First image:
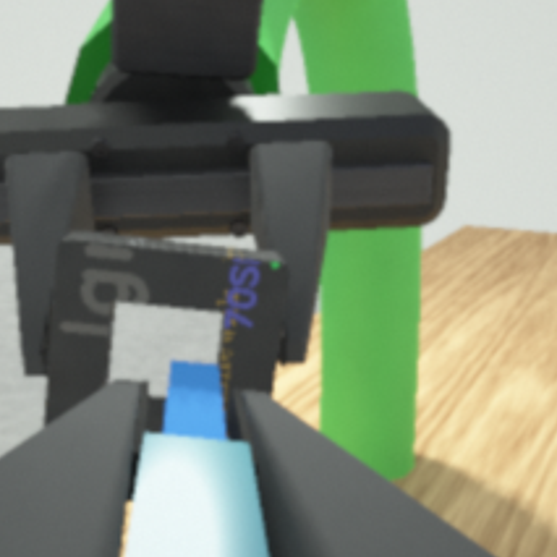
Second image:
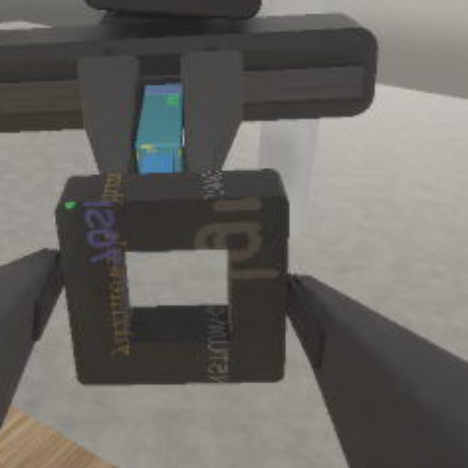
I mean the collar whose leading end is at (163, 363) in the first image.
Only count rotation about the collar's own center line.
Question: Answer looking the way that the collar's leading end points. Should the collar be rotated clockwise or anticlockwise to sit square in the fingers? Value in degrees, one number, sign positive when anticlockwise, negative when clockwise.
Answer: -9

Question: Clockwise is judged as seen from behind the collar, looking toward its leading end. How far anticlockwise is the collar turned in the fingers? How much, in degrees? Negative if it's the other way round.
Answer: 9

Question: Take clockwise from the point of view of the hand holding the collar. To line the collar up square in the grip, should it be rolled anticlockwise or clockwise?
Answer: Clockwise
